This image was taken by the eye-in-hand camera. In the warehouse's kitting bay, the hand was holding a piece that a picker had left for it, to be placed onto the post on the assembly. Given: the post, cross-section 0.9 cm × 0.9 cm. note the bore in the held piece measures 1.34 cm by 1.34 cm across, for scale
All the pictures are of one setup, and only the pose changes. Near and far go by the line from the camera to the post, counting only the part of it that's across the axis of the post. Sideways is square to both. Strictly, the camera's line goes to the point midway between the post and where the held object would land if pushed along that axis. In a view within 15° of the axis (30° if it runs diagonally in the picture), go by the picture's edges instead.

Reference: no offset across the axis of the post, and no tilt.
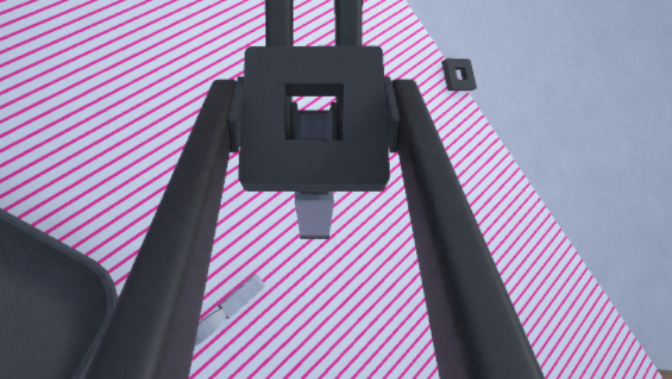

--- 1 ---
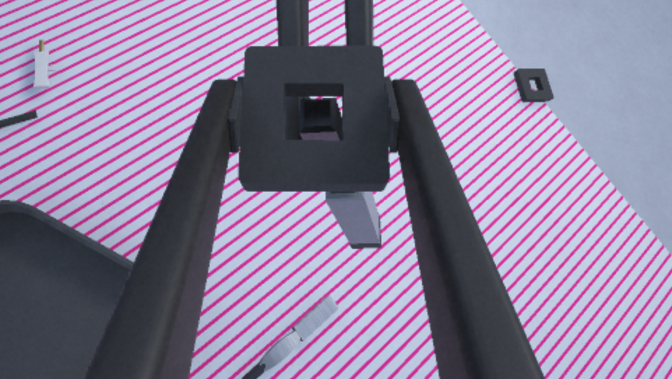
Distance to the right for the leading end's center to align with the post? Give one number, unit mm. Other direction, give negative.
+1.6
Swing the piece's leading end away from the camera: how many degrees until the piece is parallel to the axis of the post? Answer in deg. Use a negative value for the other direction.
-6
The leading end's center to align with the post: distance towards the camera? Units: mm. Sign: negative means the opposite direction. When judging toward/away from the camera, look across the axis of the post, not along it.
-3.5
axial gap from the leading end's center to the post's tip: 3.4 mm

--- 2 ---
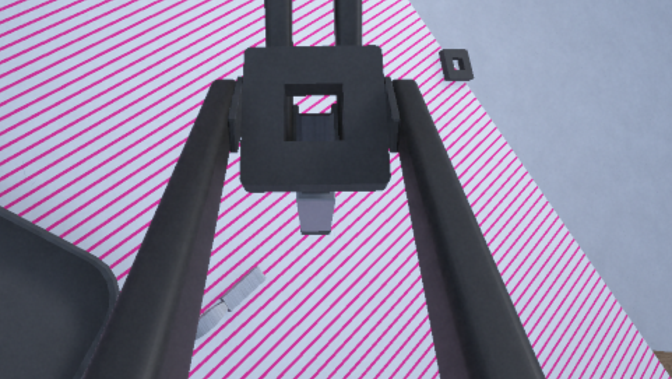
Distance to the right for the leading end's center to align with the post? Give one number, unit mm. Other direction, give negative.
+0.4
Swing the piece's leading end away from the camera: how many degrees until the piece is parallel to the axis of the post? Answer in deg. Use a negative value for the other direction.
0
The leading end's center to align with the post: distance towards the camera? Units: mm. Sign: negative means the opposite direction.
+0.6
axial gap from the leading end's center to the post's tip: 3.0 mm

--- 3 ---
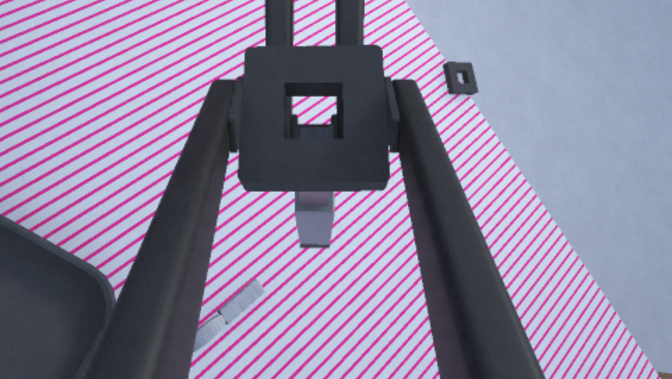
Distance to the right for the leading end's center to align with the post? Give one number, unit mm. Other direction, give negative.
-0.1
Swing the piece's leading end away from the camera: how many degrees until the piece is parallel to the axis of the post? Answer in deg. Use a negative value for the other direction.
+1
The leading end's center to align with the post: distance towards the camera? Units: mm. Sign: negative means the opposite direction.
+3.7
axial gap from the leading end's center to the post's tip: 1.6 mm

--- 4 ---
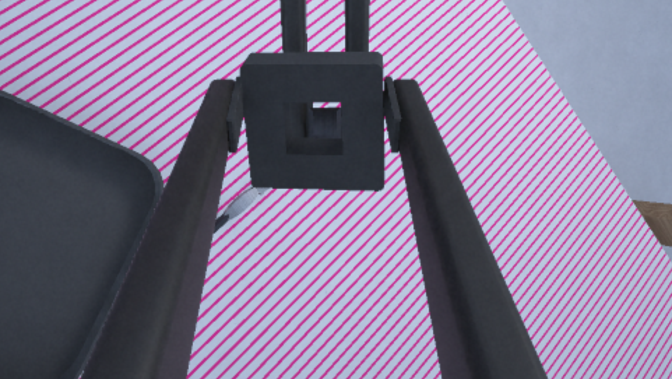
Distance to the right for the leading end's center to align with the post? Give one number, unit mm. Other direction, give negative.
+1.3
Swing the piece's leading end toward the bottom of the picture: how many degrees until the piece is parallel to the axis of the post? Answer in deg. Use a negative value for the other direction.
+31
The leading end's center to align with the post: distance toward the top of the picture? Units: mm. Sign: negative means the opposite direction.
-1.0
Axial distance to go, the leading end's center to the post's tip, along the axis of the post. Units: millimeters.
Can't tell exactly from nearly end-on: roughly 8 to 25 mm. A look from the side would settle it.

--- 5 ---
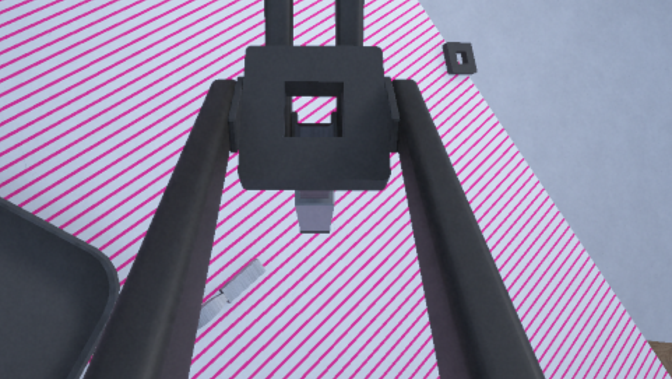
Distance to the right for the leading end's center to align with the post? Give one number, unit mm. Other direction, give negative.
+0.1
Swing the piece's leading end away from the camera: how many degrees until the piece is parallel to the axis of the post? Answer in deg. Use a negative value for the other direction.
+6
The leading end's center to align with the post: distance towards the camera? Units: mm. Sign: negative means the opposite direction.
+3.5
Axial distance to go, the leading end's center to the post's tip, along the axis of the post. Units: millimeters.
Can't tell exactly from nearly end-on: roughly 0 to 7 mm. A look from the side would settle it.

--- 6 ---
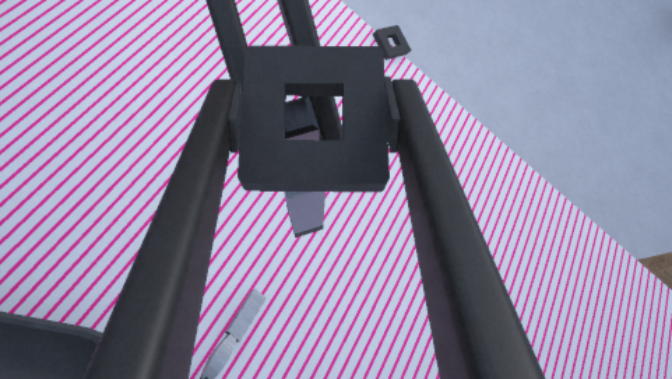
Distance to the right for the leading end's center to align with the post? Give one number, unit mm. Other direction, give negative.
-4.2
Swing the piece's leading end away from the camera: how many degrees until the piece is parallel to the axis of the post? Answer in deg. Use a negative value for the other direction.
0
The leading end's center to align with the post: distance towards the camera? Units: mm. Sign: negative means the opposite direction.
-2.1
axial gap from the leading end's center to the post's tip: 0.2 mm

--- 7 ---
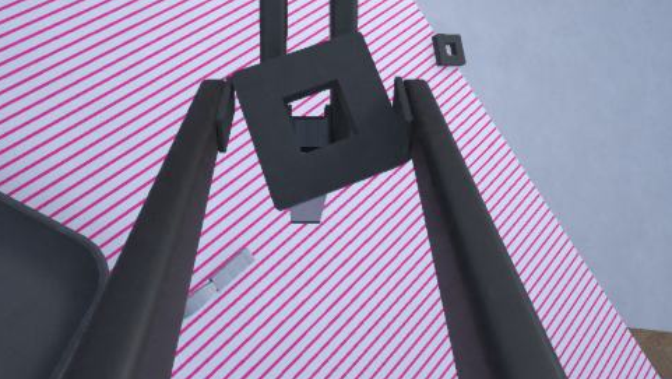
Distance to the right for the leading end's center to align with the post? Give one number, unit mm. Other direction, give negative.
-2.2
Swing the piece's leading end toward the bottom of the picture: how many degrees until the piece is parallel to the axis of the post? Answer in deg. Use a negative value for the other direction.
+5
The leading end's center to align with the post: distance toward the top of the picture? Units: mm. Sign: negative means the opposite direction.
-2.2
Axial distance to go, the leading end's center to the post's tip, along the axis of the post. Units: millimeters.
Can't tell exactly from nearly end-on: roughly 0 to 6 mm. A look from the side would settle it.
